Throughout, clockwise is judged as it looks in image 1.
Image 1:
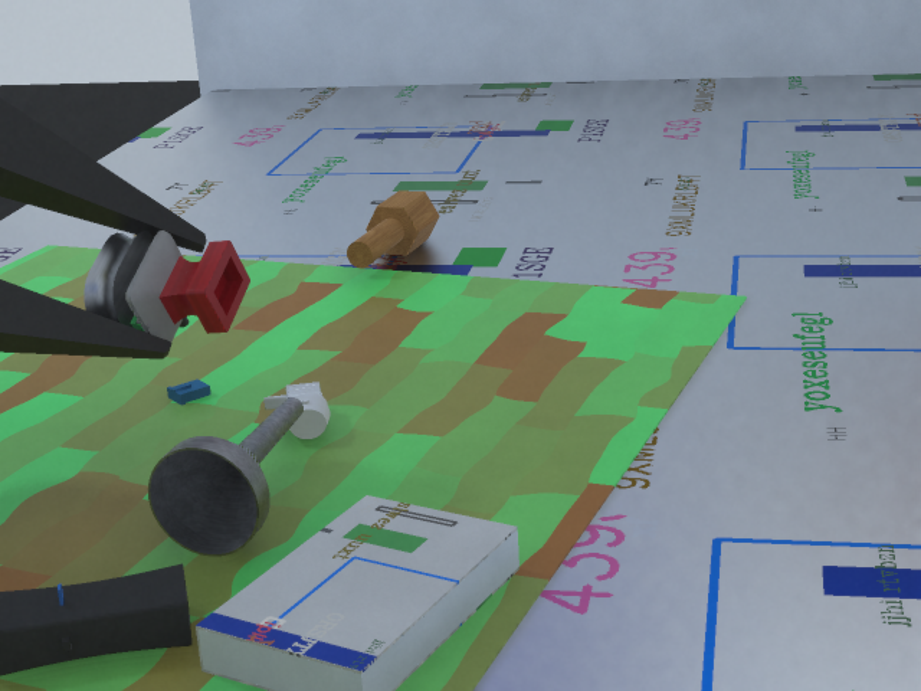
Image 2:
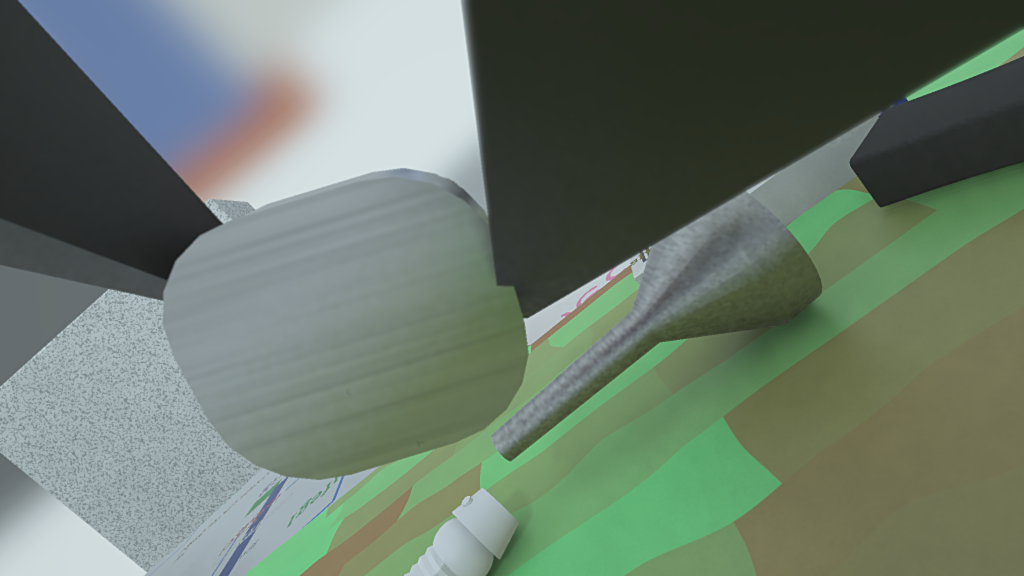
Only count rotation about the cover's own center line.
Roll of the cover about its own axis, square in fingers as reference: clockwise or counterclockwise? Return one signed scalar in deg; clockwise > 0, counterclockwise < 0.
16
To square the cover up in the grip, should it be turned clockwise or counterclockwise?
Counterclockwise
